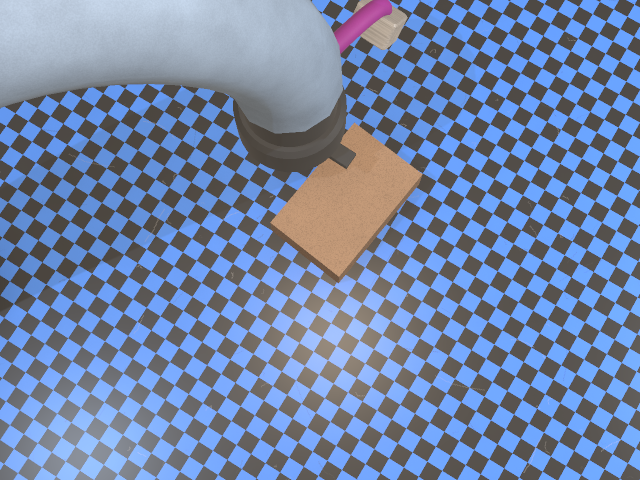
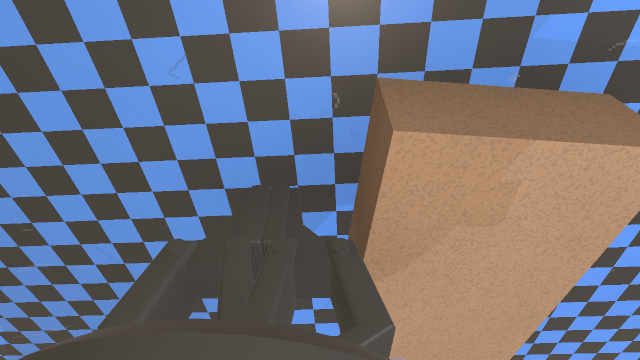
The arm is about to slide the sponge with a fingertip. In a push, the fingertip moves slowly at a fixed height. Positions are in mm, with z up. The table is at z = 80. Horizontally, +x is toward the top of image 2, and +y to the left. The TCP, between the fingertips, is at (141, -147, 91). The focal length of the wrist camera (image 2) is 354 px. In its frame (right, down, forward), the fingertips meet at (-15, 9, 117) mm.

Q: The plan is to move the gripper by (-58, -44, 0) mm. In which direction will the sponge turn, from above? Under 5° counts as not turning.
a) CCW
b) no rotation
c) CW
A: a

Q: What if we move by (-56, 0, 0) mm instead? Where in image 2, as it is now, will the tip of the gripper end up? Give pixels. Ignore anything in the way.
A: (284, 302)

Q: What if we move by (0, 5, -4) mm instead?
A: (261, 197)

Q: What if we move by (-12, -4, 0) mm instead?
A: (287, 231)

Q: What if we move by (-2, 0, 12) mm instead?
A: (269, 237)

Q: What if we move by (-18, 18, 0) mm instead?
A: (228, 242)
